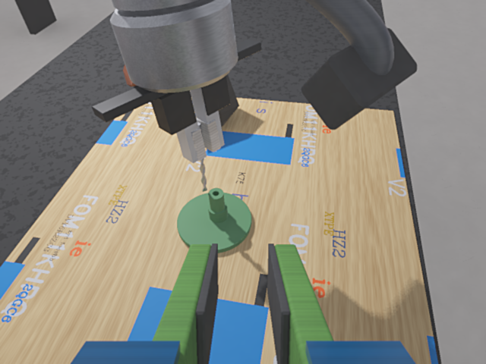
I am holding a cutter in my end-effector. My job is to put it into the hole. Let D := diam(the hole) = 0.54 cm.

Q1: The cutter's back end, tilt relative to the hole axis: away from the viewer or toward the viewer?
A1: away
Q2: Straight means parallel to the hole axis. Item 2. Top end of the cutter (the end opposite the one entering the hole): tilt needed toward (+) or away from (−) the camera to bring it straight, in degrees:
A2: 4.5°
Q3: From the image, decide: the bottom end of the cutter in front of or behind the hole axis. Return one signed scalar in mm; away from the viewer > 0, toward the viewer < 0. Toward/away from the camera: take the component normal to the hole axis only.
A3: 2.6
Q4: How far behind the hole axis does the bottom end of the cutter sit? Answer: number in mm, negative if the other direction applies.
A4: 2.6
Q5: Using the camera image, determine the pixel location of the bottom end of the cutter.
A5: (204, 190)
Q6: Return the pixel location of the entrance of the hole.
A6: (215, 193)
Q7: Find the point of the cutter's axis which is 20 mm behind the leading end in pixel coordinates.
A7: (202, 172)
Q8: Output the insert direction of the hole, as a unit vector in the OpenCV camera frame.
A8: [0.03, 0.70, 0.71]
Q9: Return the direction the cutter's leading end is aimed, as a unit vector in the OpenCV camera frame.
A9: [0.01, 0.76, 0.65]
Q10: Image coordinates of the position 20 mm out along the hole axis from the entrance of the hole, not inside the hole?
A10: (213, 176)
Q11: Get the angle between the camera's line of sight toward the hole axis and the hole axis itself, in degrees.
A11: 43.1
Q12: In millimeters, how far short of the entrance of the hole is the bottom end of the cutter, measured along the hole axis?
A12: 2.6 mm
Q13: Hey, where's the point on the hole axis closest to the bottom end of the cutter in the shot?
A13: (215, 191)
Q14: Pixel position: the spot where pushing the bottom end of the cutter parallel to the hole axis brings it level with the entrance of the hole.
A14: (205, 192)
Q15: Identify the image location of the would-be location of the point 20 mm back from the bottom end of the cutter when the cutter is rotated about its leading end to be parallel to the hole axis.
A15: (202, 173)
